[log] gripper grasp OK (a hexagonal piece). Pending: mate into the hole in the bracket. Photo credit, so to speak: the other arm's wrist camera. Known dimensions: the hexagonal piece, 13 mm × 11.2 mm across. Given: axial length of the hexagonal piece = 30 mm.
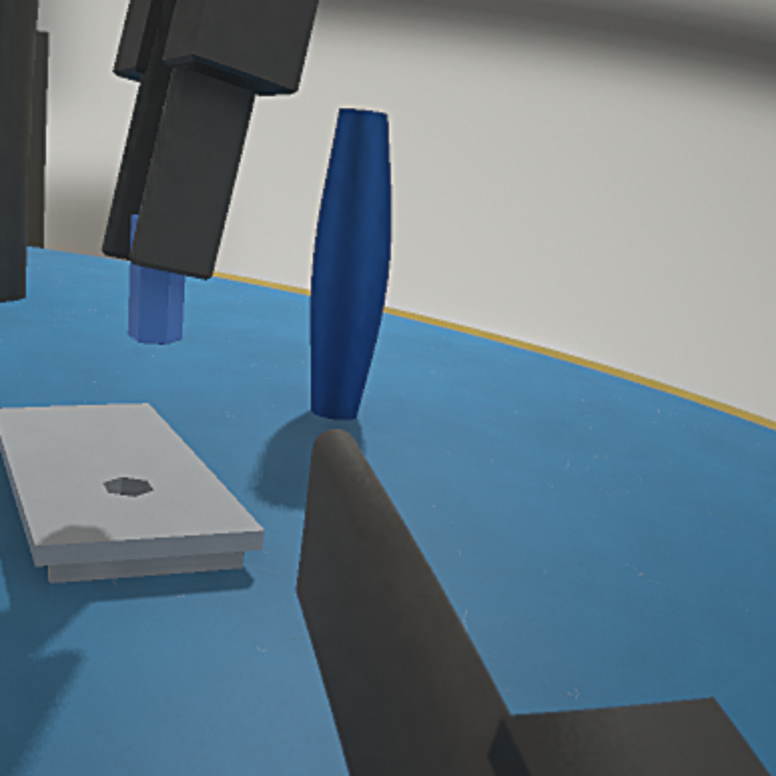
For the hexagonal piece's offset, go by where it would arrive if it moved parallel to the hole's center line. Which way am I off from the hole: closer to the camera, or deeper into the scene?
Deeper into the scene.

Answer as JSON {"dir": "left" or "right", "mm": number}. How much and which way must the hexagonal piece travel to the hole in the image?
{"dir": "left", "mm": 4.7}

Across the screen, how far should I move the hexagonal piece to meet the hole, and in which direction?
4.7 mm to the left

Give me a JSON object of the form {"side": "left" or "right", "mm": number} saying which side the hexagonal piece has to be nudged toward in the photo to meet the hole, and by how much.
{"side": "left", "mm": 4.7}
